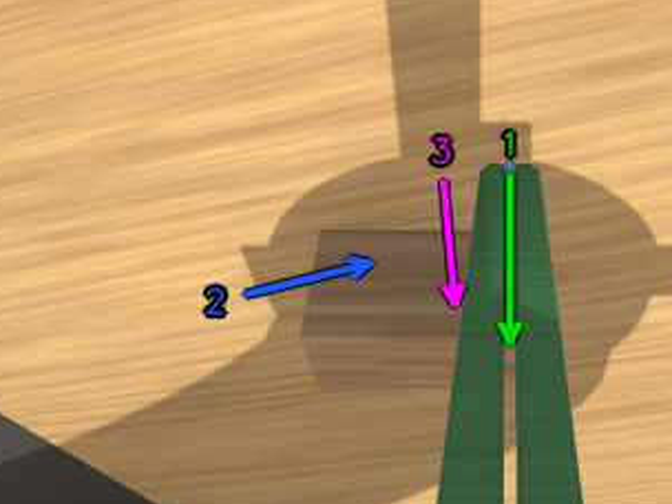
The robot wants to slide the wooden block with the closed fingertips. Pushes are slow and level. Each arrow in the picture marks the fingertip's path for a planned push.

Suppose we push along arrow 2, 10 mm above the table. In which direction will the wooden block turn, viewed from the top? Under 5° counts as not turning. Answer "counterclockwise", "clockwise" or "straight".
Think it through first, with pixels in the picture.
The push goes from (246, 294) to (369, 263).
In the picture, it goes mostly right.
The center of mass is at (424, 311). Projected to the push's height, it's at (425, 297).
The push's line passes above the center of mass.
Pushing right, above the center of mass, turns it clockwise.
Answer: clockwise
